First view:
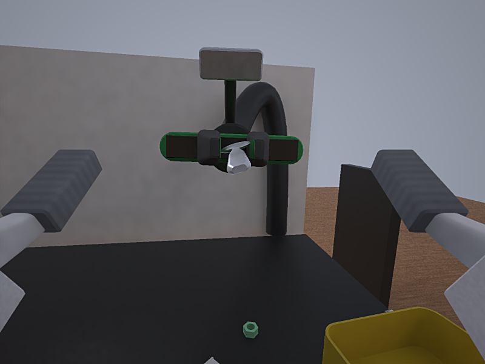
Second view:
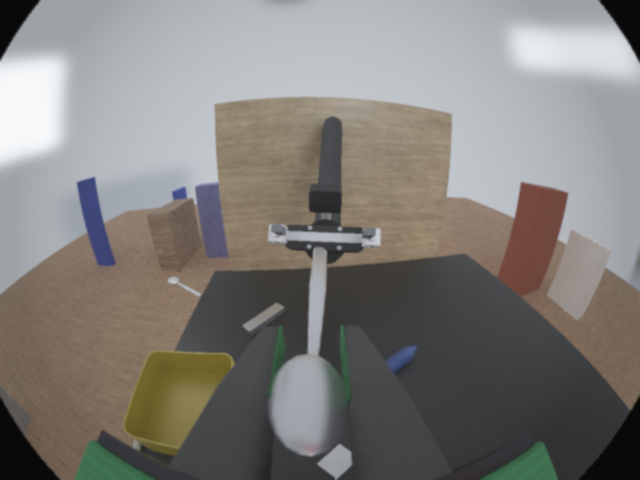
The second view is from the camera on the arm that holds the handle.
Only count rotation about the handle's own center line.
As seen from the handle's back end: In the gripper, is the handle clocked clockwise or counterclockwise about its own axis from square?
clockwise
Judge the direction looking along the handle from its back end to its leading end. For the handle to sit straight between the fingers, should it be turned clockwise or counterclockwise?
counterclockwise
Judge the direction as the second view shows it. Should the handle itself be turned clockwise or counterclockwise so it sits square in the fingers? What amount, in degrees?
counterclockwise, 18 deg
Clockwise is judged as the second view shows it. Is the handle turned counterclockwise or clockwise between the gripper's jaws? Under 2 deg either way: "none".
clockwise
